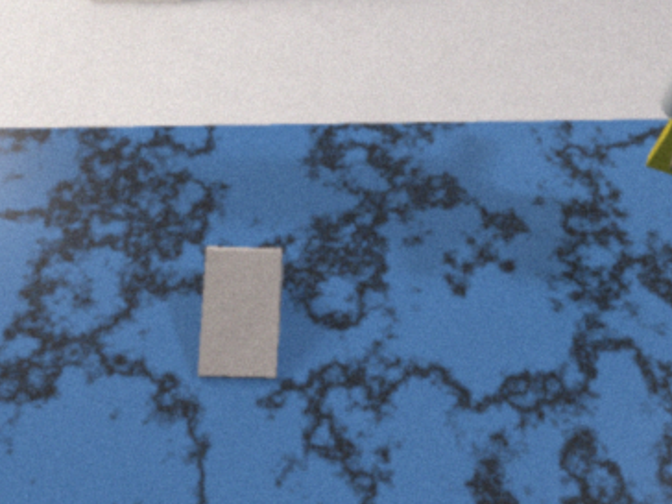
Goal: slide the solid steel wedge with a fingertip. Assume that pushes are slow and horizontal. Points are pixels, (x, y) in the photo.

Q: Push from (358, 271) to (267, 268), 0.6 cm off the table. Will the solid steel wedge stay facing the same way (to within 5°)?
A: No.
